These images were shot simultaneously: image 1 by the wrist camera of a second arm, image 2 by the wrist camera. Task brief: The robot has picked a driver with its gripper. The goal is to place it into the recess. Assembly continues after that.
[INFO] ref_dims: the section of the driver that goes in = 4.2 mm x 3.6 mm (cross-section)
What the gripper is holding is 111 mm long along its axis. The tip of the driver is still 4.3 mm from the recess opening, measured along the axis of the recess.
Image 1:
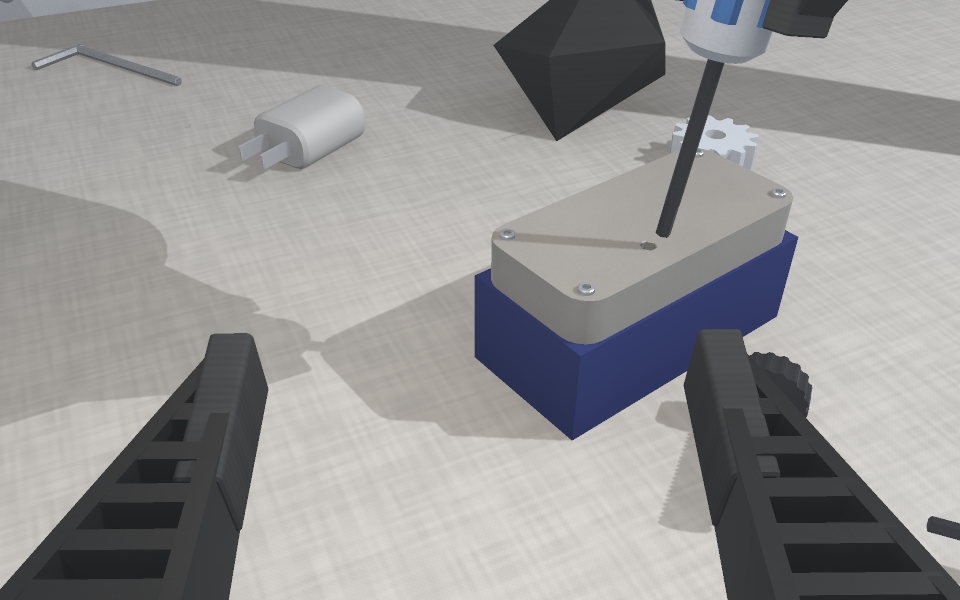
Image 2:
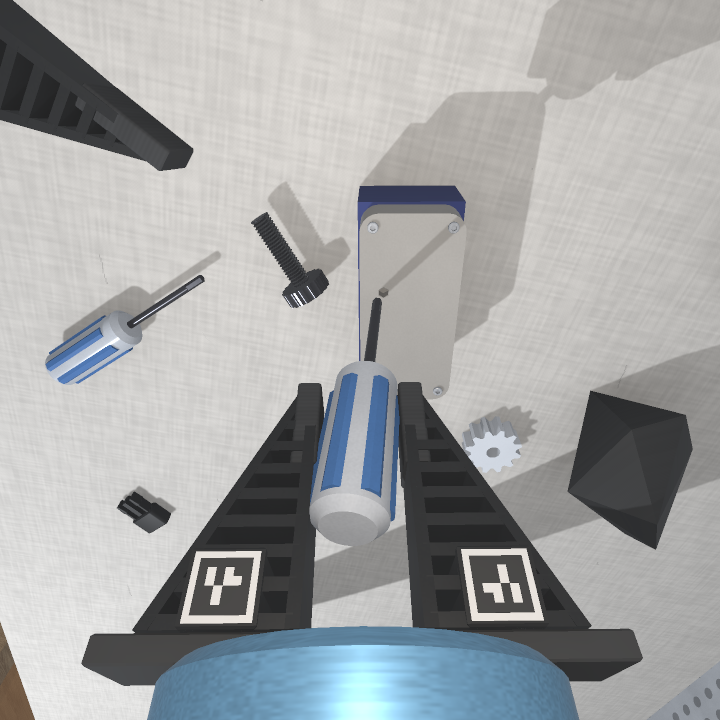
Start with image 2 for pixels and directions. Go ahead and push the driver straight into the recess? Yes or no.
No. Tilt the driver's rear end 4.3° to the right and 6.0° toward the viewer, pivoting on its leading end. Turn it 20.0° clockwise, as seen from its rear end. Move the driver 3 mm to the right and 2 mm toward the viewer. Then slide it straight in.

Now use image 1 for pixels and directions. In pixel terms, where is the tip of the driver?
(662, 234)

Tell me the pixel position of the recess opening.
(648, 245)

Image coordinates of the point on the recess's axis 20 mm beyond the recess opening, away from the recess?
(657, 183)

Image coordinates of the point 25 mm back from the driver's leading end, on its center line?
(687, 154)

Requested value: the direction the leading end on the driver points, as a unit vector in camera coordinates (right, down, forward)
[-0.13, 0.79, 0.60]

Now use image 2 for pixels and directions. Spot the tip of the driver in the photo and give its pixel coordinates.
(377, 301)

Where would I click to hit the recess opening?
(383, 292)

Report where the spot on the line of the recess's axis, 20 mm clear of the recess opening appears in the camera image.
(384, 312)

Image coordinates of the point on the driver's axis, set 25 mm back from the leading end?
(373, 333)

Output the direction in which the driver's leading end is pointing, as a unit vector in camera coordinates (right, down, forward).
[0.09, -0.62, 0.78]

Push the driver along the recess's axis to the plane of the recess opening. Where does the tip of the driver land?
(377, 297)

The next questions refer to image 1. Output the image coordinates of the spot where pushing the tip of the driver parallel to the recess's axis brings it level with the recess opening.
(660, 247)

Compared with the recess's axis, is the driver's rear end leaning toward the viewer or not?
No
